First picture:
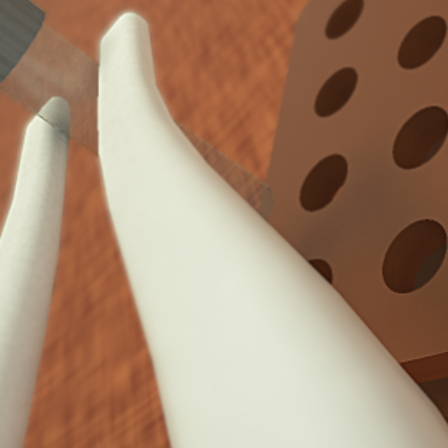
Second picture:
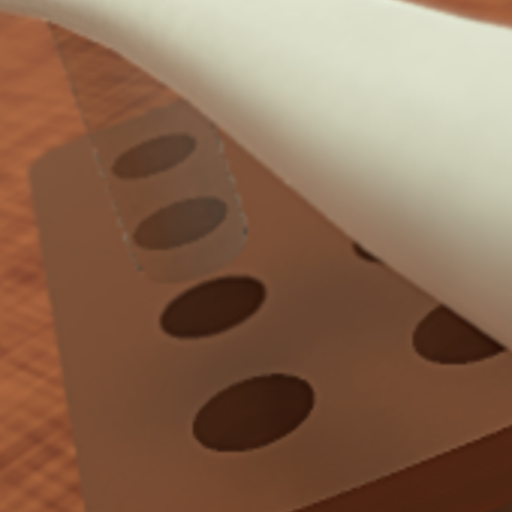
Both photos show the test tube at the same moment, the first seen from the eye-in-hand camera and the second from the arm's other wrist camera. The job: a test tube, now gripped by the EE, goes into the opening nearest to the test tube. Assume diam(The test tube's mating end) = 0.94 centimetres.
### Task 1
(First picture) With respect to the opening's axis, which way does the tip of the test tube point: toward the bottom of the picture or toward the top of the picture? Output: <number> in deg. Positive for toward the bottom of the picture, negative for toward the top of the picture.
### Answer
1
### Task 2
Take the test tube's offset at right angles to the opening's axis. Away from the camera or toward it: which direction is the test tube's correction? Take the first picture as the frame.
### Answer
Toward the camera.
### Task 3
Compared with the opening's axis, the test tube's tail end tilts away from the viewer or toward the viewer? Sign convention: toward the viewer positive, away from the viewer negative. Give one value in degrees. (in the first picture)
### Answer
0
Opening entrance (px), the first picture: (305, 291)
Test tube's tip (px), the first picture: (251, 216)
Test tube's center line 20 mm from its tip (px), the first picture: (137, 138)
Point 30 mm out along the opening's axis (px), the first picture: (134, 187)
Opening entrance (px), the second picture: (253, 412)
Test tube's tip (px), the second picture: (193, 254)
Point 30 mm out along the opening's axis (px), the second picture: (132, 74)
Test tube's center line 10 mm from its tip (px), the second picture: (156, 143)
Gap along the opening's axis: 11.9 mm
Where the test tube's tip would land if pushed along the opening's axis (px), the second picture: (237, 375)
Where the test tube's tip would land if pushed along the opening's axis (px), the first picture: (310, 254)
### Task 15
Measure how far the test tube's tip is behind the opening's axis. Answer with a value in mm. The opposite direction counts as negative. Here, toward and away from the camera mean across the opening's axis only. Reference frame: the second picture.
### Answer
6.0
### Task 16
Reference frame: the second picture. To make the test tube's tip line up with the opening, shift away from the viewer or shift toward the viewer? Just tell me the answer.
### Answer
Toward
